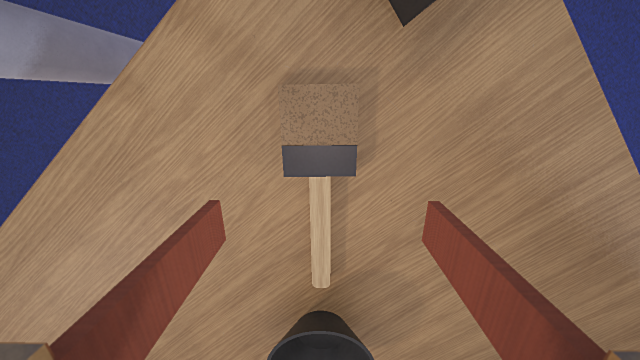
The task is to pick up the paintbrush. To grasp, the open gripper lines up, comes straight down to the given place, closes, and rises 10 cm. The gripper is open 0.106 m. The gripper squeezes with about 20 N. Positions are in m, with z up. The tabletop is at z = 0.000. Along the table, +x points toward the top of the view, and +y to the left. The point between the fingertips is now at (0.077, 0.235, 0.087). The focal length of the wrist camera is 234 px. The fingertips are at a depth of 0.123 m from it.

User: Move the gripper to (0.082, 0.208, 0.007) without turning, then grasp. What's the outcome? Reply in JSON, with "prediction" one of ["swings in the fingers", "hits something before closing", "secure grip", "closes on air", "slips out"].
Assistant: {"prediction": "hits something before closing"}
